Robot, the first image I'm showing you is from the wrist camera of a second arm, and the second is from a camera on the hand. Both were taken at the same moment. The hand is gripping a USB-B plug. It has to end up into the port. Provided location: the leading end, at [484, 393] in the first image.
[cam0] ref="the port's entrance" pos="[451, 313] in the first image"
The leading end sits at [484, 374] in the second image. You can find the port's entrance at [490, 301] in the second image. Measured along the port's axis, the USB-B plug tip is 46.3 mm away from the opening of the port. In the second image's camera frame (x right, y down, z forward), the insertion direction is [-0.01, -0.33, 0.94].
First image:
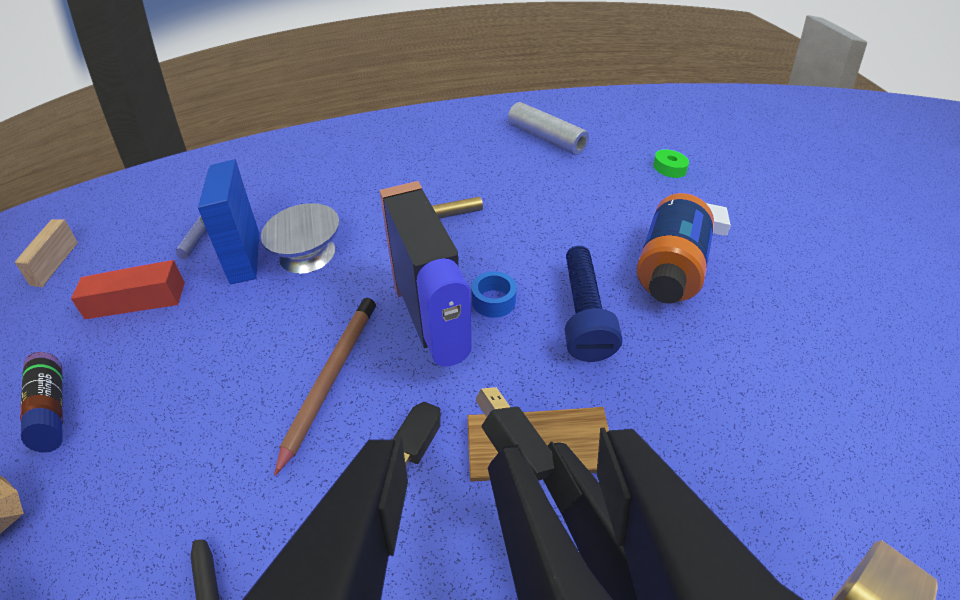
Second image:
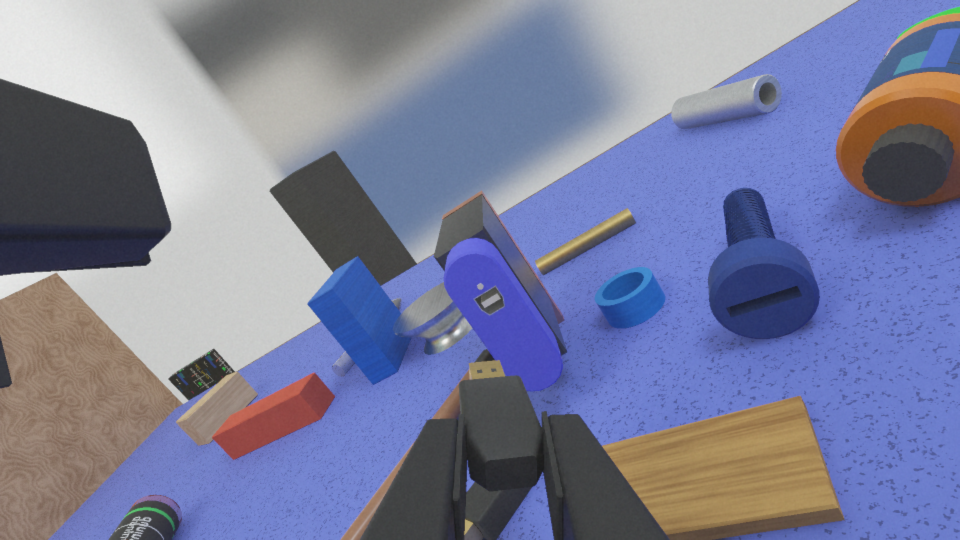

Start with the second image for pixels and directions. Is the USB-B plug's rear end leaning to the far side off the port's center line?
No
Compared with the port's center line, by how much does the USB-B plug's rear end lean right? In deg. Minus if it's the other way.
6
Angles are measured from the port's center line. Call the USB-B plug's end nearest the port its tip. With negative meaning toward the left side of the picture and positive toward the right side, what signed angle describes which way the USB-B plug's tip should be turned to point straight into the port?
+6°
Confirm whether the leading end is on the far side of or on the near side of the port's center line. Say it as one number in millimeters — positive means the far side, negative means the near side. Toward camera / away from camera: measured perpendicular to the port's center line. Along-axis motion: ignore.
0.9
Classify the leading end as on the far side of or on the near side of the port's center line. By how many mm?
0.9 mm to the far side
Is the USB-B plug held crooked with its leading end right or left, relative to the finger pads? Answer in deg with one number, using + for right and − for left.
-7
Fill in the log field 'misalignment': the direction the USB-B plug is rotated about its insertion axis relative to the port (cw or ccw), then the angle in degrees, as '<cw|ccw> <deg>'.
cw 30
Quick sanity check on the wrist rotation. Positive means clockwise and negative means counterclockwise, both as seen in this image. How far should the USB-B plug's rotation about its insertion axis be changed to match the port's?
-30°
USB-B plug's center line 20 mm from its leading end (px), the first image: [510, 431]
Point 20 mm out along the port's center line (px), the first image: [467, 345]
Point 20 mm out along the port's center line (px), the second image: [492, 326]
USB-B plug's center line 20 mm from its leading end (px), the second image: [495, 413]
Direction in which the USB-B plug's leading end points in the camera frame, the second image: [-0.11, -0.26, 0.96]
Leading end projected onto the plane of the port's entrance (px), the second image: [482, 304]
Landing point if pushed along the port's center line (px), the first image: [445, 314]
